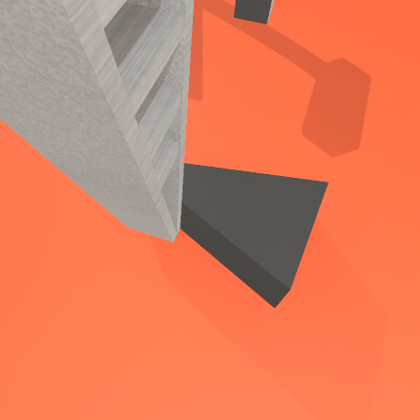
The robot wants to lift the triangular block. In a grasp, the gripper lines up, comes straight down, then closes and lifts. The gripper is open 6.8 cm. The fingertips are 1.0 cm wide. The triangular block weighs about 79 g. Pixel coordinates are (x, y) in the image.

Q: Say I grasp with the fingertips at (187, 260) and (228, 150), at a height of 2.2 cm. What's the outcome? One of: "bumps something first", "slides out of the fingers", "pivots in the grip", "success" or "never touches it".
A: success
